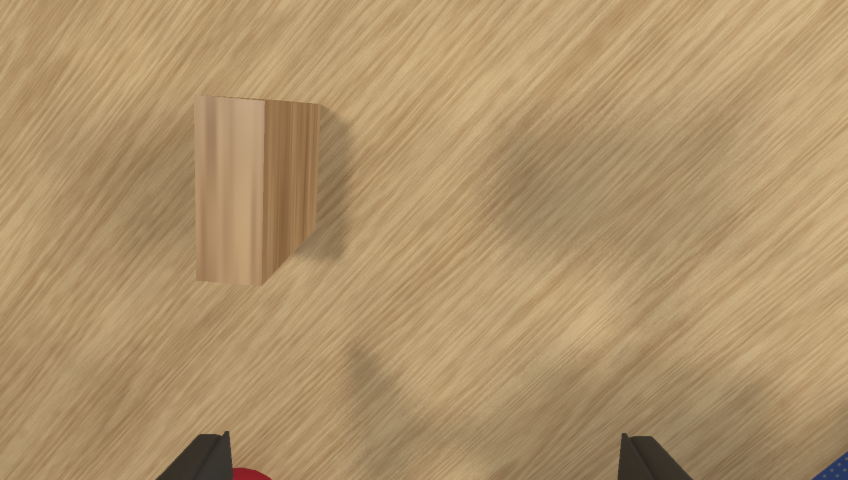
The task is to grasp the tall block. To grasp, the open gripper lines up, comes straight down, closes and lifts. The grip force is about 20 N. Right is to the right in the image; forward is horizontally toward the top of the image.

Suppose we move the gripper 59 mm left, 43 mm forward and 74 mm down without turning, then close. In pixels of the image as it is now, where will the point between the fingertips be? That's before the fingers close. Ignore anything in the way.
(264, 226)

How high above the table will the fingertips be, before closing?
45 mm

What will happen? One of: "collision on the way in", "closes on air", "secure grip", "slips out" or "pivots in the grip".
secure grip

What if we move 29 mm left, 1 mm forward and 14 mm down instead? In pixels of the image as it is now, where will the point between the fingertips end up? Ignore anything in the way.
(321, 417)

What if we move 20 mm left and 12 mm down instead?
(351, 428)

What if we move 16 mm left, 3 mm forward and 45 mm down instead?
(376, 361)

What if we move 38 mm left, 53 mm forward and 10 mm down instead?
(270, 237)
